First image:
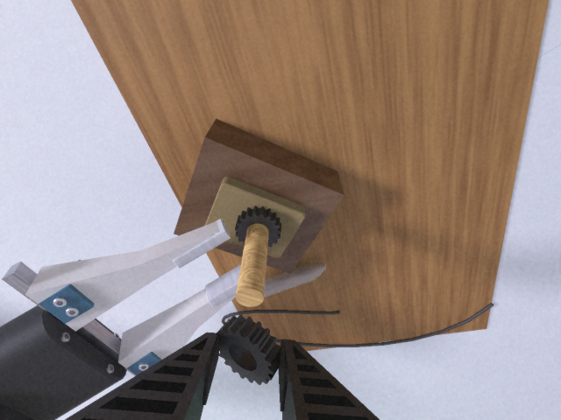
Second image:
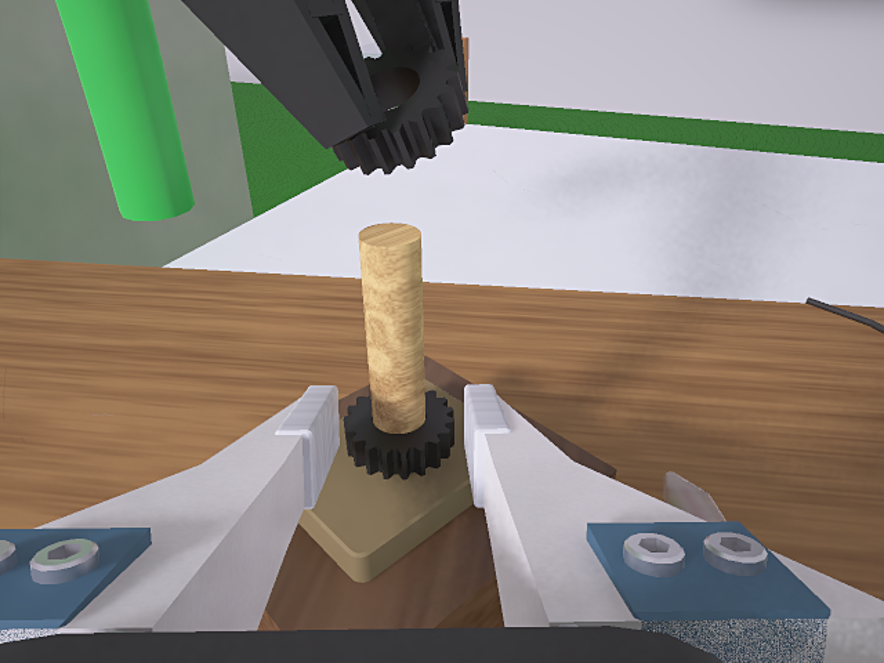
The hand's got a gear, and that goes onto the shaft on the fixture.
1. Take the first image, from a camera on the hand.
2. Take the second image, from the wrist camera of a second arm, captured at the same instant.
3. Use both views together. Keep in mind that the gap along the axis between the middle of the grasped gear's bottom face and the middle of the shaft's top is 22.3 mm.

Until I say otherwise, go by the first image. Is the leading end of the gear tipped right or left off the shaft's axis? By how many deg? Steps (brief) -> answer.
Leading end at (253, 342)
10 mm back along its center line: (240, 360)
If it were straight, that would be at (251, 365)
The difference has a component of 11.7 px left
At about 2.5 px/mm, that's 11.7 / 2.5 = 4.7 mm
Its rear end leans asin(4.7 / 10) = 28° that way, so its leading end points right
Final answer: 28 degrees right
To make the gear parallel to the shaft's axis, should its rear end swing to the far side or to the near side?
Far side
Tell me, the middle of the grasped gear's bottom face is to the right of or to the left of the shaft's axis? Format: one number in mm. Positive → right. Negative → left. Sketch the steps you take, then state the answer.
Leading end at (253, 342), shaft at (249, 297)
Gap along the axis ≈ 22.3 mm
Pushed straight on, it lands at (257, 300)
Its miss has a component of 8.5 px right
Scale that way ≈ 2.06 px/mm
Offset = 8.5 / 2.06 = 4.1 mm
Final answer: 4.1
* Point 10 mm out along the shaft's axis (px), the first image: (247, 315)
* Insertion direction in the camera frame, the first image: [0.03, -0.57, 0.82]
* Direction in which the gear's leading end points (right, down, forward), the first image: [0.48, -0.41, 0.77]
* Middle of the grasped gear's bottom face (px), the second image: (400, 125)
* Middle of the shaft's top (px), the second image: (389, 234)
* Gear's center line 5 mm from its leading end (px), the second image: (391, 105)
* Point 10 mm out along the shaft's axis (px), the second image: (387, 189)
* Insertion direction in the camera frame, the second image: [0.00, 0.85, 0.52]
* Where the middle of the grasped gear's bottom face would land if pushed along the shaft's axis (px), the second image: (404, 228)
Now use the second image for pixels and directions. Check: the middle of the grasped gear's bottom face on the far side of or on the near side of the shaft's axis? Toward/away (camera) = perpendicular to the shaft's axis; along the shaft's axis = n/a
Far side
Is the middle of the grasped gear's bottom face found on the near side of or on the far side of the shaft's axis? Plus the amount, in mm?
2.8 mm to the far side
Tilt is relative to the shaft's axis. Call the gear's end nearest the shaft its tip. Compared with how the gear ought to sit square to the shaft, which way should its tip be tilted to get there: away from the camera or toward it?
Toward it
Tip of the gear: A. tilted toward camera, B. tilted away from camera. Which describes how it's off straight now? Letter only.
B
